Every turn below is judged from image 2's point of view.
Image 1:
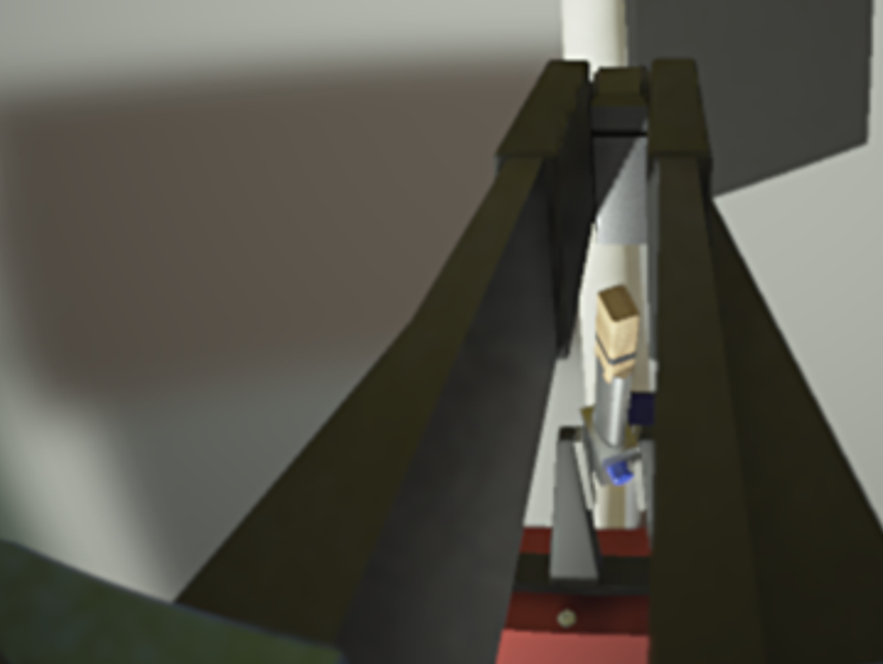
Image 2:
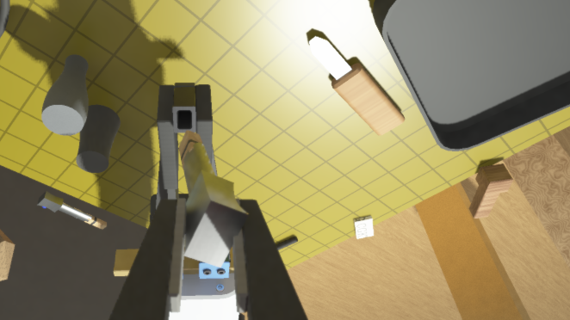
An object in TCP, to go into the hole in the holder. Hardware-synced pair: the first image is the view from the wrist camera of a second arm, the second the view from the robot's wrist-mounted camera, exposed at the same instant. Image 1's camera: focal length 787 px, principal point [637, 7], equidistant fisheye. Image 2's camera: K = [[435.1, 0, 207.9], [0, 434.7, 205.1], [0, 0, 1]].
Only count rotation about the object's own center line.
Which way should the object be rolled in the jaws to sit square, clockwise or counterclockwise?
Counterclockwise
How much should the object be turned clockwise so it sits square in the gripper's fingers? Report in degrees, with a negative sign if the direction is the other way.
-25
